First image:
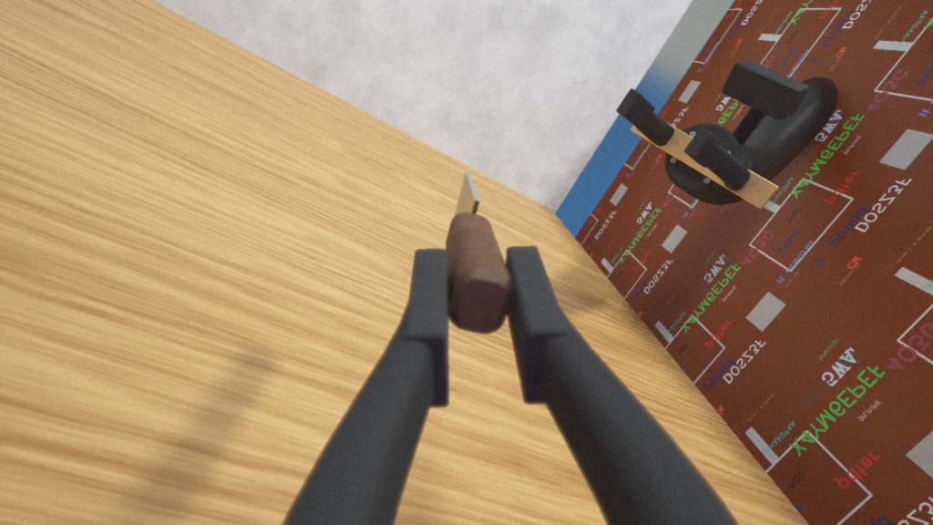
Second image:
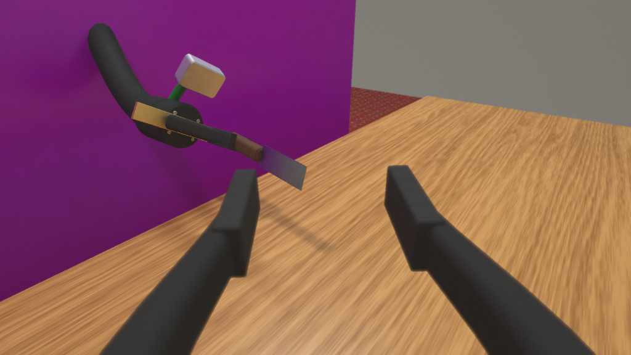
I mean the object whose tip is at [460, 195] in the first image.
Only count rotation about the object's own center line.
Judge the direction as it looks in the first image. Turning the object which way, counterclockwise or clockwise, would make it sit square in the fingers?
counterclockwise

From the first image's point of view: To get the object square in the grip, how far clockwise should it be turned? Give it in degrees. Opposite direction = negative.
-15.6

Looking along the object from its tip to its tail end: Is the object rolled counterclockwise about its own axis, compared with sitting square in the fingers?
yes
